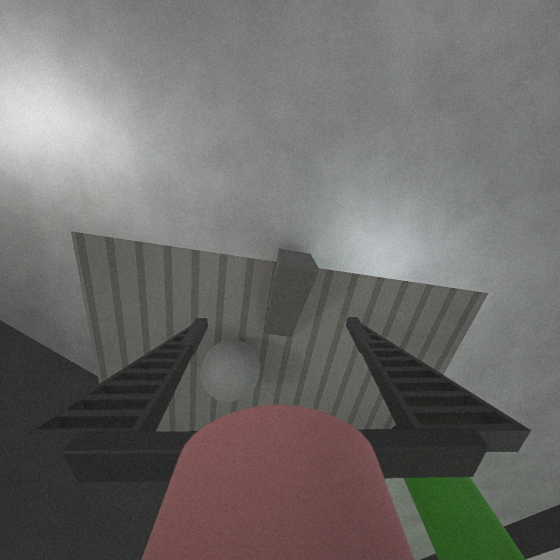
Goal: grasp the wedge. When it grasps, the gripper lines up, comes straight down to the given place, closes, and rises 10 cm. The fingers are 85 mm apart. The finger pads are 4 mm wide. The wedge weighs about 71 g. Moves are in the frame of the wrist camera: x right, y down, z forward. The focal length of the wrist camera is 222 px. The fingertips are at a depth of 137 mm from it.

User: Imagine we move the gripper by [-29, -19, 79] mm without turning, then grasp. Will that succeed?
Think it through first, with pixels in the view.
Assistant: Open fingertips: [204, 287] and [292, 287]
Their height above the table: 13 mm
Way in: a finger hits the wedge at [300, 293].
Answer: No.
